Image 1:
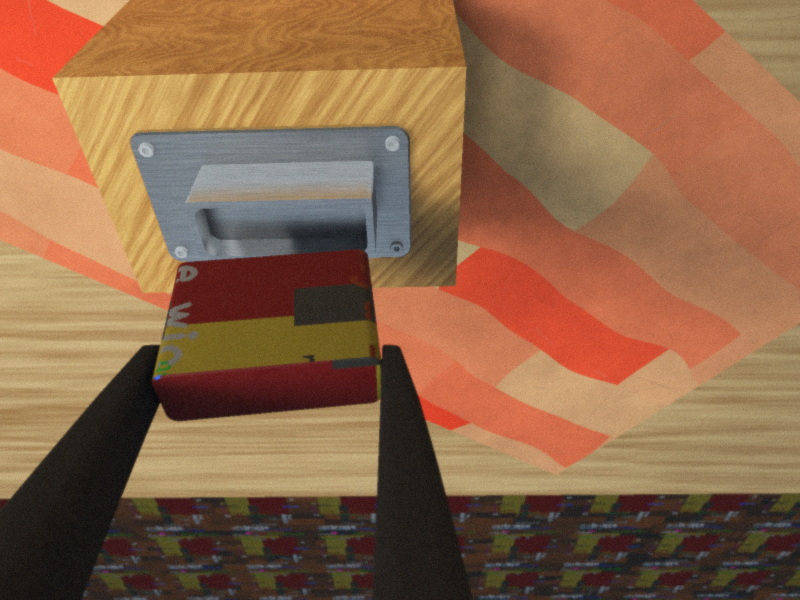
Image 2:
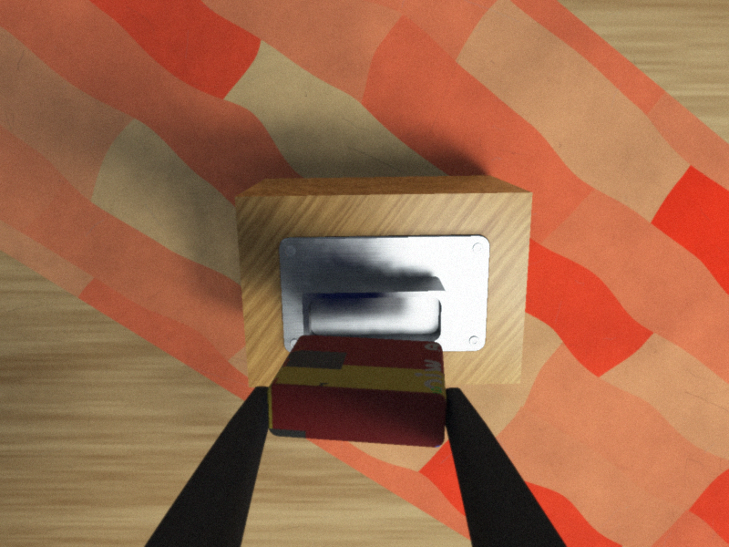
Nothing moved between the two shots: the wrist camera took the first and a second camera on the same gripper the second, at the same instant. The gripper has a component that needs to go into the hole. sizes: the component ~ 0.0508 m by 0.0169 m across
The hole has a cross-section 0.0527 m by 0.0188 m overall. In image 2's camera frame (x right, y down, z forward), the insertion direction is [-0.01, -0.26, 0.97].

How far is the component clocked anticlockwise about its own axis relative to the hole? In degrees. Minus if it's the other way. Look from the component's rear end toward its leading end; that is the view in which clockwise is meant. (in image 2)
-2

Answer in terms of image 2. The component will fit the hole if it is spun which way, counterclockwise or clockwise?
counterclockwise

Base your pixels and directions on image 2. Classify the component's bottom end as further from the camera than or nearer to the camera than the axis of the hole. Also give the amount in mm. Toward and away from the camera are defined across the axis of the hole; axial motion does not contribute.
4.5 mm further

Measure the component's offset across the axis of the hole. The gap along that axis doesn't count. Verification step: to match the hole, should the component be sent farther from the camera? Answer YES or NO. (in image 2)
NO

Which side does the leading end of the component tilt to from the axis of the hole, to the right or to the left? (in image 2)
right

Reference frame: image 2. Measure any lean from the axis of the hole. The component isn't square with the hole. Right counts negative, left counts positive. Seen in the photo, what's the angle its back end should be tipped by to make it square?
-7°
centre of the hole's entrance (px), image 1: [283, 231]
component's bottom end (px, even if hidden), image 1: [277, 278]
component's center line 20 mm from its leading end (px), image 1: [275, 330]
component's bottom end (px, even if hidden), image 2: [369, 360]
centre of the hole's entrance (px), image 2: [375, 320]
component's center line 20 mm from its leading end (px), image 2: [362, 385]
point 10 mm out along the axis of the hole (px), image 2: [375, 329]
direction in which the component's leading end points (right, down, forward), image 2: [0.11, -0.25, 0.96]
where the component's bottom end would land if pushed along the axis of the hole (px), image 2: [368, 331]
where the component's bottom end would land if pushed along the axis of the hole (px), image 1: [290, 219]

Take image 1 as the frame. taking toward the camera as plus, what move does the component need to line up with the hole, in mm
-5.3 mm

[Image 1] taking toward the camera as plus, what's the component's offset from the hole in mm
+5.3 mm
